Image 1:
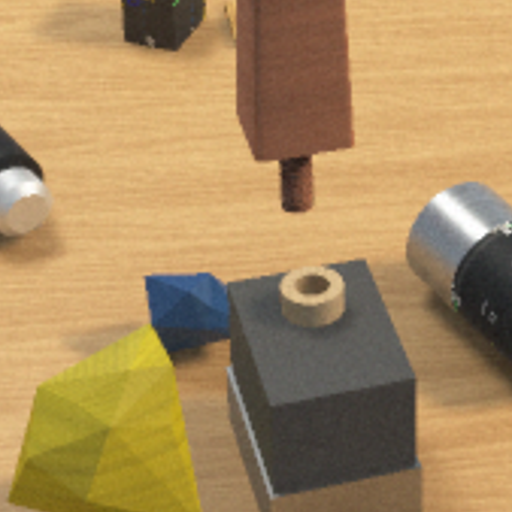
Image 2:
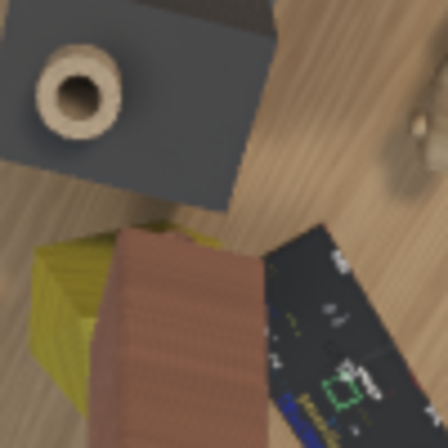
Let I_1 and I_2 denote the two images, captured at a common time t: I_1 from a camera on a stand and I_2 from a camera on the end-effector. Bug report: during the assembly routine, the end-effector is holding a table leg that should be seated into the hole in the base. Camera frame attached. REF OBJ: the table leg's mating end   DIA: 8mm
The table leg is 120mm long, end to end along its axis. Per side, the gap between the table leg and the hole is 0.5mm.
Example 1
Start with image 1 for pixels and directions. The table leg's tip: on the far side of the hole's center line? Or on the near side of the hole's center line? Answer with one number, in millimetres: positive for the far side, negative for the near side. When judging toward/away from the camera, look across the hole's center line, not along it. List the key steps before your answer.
Image 1: leading end at (297, 205), hole at (312, 285)
Image 2: leading end at (174, 250), hole at (78, 98)
Let g be the gap along the axis, d the offset away from image 1's camera, and s the offset to the right in image 1
s ≈ -3.0 mm
In image 1 it looks 19.2 mm out along the axis: 0.79 g + 0.61 d = 19.2
In image 2 it looks 20.4 mm across the axis (right is positive): -0.96 d + 0.27 s = 20.4
Solving: g = 41.4 mm, d = -22.1 mm
Final answer: -22.1
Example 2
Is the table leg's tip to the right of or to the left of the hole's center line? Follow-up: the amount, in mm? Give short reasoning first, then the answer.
Leading end at (297, 205), hole at (312, 285)
Gap along the axis ≈ 41.0 mm
Pushed straight in, it lands at (301, 339)
Its miss has a component of 12.2 px left
Scale that way ≈ 4.03 px/mm
Offset = 12.2 / 4.03 = 3.0 mm
Final answer: Left, 3.0 mm
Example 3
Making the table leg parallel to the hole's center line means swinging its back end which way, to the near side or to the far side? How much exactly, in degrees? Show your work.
If it were straight, the table leg would be seen about 54° from end-on
It's seen about 54° from end-on
Its back end leans 54 - 54 = 0°
Final answer: 0 degrees
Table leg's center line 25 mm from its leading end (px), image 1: (294, 118)
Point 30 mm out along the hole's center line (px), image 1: (309, 189)
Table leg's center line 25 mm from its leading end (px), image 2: (174, 317)
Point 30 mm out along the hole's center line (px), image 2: (69, 156)
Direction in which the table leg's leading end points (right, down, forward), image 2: [0.02, -0.59, 0.81]
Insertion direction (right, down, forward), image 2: [0.02, -0.59, 0.81]
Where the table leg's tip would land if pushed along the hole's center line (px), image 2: (174, 161)
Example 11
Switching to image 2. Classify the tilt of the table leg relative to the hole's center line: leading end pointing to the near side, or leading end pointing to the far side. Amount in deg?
0 degrees
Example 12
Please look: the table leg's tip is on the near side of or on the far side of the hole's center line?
Far side
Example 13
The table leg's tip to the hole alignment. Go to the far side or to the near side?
Near side
